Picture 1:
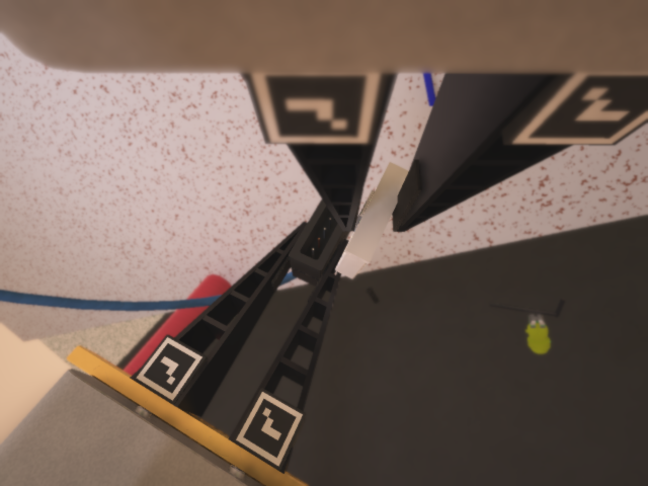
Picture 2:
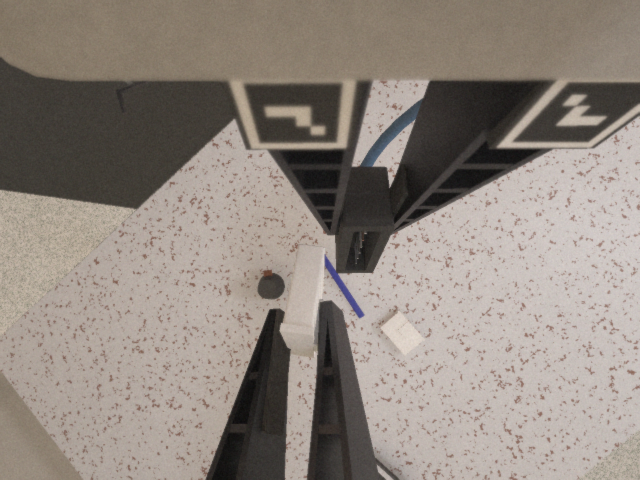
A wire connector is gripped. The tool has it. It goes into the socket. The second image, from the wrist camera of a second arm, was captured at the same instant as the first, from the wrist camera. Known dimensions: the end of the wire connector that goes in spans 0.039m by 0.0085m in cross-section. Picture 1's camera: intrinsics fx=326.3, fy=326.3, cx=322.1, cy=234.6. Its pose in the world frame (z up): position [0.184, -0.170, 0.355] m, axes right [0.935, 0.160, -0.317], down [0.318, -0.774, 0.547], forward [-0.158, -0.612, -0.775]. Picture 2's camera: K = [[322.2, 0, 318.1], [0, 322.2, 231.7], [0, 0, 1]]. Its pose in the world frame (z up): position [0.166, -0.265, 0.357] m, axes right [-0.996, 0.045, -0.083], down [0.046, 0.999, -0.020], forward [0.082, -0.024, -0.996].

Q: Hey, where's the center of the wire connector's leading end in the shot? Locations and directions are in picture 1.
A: [362, 236]

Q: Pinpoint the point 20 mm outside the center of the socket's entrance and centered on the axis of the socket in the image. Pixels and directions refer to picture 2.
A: [364, 305]

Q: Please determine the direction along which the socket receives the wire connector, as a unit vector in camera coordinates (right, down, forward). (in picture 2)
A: [-0.01, -0.90, 0.43]

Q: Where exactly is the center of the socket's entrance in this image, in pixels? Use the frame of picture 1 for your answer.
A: [327, 222]

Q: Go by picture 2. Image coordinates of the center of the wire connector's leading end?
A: [312, 269]

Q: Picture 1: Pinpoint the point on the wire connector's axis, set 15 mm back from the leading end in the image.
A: [371, 222]

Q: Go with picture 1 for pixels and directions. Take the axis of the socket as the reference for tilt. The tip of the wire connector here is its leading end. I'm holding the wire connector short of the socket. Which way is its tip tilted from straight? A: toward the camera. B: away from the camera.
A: B

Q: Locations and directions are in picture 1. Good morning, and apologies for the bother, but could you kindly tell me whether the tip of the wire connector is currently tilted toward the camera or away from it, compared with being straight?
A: Away

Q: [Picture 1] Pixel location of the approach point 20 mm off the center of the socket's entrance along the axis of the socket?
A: [329, 197]

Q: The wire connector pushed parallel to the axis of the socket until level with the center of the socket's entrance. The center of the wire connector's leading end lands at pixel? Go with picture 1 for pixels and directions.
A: [360, 244]

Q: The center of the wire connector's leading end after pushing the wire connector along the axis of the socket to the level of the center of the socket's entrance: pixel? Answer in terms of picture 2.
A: [312, 250]

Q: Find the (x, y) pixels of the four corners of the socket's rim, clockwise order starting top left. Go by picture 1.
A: [336, 187], [353, 194], [317, 260], [299, 252]

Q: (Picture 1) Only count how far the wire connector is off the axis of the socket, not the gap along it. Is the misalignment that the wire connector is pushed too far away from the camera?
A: No

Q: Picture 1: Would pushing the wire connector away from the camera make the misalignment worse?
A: No

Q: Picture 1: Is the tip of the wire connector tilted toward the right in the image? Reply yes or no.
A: no

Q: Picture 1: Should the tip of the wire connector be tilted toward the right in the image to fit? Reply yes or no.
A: yes

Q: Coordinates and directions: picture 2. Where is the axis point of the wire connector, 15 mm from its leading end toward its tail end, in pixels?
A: [305, 309]

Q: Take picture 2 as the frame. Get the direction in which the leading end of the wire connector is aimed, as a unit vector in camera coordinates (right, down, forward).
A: [0.14, -0.86, 0.48]

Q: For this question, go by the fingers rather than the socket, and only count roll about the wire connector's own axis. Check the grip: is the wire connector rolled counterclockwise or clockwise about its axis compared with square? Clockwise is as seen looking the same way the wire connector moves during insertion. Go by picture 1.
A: clockwise

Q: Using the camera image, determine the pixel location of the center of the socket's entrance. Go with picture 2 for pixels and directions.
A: [360, 253]

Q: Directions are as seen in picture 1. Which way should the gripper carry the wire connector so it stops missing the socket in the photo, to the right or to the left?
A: It should carry it to the left.

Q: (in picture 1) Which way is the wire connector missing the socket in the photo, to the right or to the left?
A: It's missing it to the right.

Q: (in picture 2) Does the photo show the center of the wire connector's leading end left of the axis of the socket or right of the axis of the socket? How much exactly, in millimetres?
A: 18.1 mm left

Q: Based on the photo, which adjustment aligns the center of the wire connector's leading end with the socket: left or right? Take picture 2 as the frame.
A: right
